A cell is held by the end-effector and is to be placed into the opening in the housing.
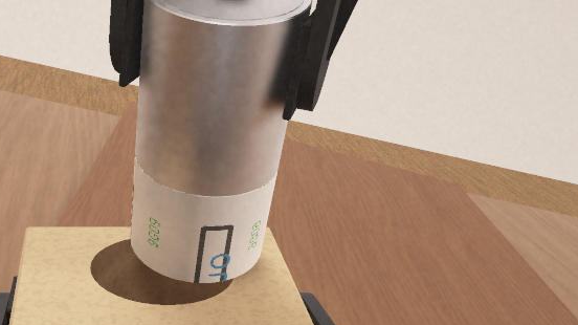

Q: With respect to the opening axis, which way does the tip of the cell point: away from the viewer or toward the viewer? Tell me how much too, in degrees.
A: away, 12 degrees
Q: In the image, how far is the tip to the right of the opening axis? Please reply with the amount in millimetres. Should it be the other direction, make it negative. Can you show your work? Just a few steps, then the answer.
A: Tip at (195, 241), opening at (161, 267)
Gap along the axis ≈ 3.4 mm
Pushed straight in, it lands at (194, 256)
Its miss has a component of 31.5 px to the right
Scale that way ≈ 5.07 px/mm
Offset = 31.5 / 5.07 = 6.2 mm
=> 6.2
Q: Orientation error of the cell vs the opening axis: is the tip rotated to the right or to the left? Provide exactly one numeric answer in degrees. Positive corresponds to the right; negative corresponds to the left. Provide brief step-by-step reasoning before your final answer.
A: Tip at (195, 241)
30 mm back along its center line: (213, 104)
If it were straight, that would be at (206, 91)
The difference has a component of 7.0 px to the right
At about 5.72 px/mm, that's 7.0 / 5.72 = 1.2 mm
Its rear end leans asin(1.2 / 30) = 2° that way, so its tip points to the left
=> -2
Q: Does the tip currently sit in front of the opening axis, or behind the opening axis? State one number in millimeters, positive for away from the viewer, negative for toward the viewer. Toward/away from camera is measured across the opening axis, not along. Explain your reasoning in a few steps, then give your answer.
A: Tip at (195, 241), opening at (161, 267)
Gap along the axis ≈ 3.4 mm
Pushed straight in, it lands at (194, 256)
Its miss has a component of 13.4 px away from the viewer
Scale that way ≈ 2.36 px/mm
Offset = 13.4 / 2.36 = 5.7 mm
=> 5.7
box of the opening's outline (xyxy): [90, 236, 234, 304]
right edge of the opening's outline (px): (234, 272)
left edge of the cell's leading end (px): (130, 235)
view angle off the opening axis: 62 degrees
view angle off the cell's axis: 52 degrees
